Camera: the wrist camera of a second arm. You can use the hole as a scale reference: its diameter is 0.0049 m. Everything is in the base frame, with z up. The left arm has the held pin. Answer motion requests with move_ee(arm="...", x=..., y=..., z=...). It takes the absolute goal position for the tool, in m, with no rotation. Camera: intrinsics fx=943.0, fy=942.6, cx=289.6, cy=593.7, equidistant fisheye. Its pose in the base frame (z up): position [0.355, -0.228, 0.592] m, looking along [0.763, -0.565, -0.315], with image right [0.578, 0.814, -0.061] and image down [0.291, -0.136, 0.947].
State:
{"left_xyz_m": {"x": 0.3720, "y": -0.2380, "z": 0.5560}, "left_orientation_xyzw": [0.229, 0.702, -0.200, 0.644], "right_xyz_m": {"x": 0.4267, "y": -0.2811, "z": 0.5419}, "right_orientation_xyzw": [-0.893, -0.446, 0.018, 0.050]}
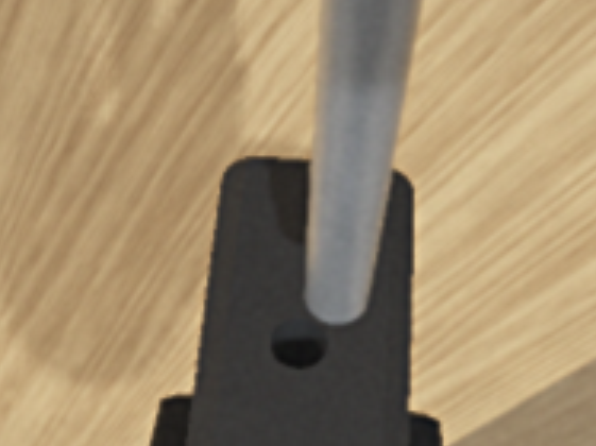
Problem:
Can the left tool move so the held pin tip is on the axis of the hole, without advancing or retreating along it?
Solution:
move_ee(arm="left", x=0.3704, y=-0.2399, z=0.5547)
